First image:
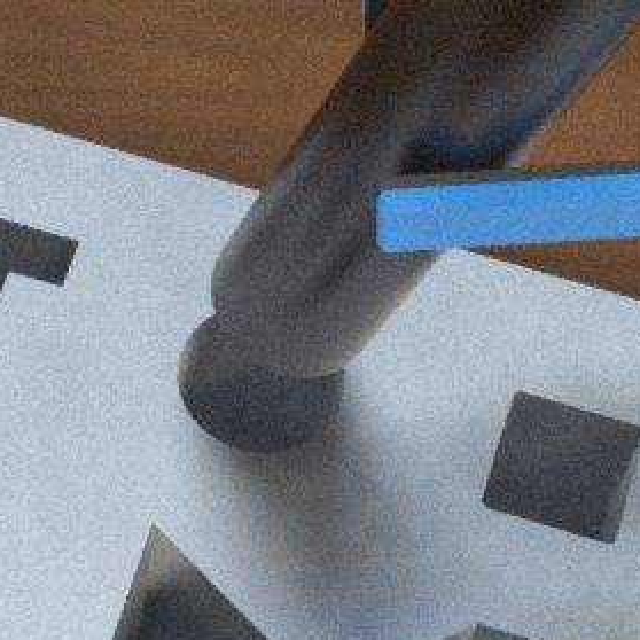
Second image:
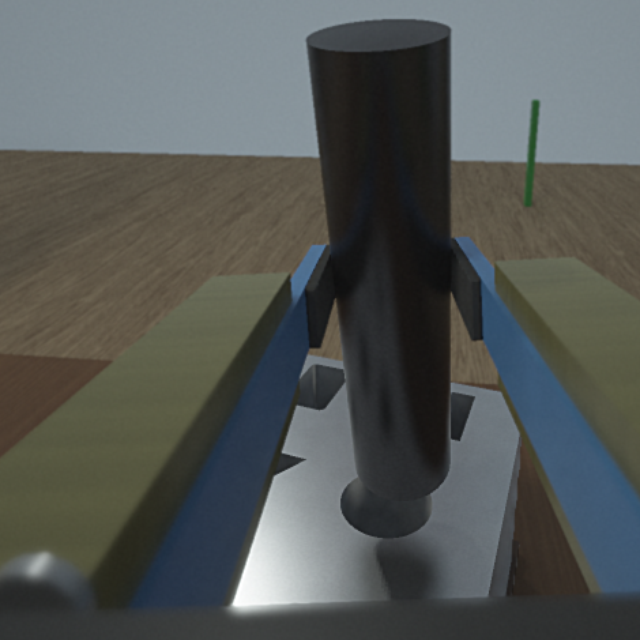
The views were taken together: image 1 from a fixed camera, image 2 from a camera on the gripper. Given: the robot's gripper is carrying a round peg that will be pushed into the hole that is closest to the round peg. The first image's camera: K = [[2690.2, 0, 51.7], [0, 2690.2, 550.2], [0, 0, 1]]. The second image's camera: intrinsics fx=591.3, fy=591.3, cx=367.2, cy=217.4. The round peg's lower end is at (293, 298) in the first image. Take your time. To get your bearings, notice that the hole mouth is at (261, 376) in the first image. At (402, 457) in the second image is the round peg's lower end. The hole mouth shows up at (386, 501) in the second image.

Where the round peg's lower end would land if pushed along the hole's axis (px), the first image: (283, 353)
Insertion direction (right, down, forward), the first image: [-0.01, 0.41, 0.91]
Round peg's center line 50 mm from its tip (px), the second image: (395, 329)
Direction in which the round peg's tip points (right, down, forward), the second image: [0.07, 0.87, 0.48]
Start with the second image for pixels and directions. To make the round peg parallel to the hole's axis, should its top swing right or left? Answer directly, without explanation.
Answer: Right
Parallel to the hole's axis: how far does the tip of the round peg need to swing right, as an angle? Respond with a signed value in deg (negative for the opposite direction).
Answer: -3
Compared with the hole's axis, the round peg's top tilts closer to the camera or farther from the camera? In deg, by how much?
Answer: Closer, 14°
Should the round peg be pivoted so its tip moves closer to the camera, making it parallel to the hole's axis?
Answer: Yes
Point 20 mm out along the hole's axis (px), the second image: (387, 448)
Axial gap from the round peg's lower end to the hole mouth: 1.98 cm
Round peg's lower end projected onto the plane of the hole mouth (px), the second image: (400, 511)
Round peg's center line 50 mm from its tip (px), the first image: (399, 159)
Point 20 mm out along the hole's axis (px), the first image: (270, 321)
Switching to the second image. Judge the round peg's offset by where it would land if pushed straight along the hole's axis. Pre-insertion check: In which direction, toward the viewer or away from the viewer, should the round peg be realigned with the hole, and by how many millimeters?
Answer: Away from the viewer, 3.8 mm
